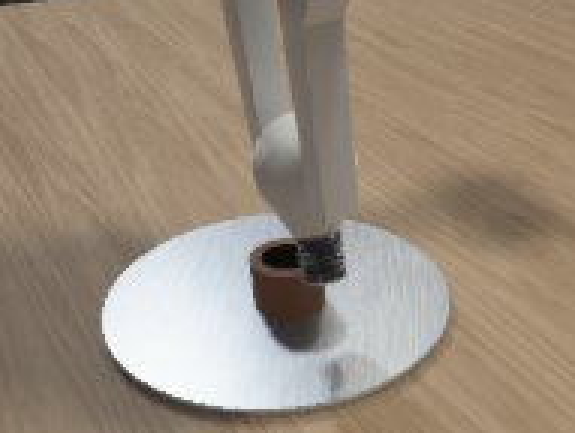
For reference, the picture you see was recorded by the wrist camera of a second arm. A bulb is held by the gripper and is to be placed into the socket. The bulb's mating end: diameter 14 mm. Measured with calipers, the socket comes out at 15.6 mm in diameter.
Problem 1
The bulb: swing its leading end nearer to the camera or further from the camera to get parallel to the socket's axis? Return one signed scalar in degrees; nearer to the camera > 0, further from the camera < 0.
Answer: -18

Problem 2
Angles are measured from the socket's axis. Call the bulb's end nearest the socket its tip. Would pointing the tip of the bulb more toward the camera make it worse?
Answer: Yes

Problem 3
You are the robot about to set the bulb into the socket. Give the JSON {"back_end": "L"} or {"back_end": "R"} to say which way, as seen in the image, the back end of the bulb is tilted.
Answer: {"back_end": "L"}

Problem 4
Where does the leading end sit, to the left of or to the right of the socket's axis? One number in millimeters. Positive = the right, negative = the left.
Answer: 11.2

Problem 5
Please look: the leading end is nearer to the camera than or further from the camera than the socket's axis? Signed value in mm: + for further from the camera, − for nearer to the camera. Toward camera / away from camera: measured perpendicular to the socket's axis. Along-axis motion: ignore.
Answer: -17.6

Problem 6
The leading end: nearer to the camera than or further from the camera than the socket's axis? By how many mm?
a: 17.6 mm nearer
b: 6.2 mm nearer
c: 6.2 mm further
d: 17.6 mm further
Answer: a
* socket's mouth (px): [286, 256]
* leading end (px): [325, 279]
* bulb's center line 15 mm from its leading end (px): [316, 227]
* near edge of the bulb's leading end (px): [325, 285]
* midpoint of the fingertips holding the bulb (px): [302, 181]
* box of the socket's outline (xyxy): [260, 243, 311, 269]
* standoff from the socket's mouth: 2.2 mm
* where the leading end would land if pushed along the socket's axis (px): [326, 285]
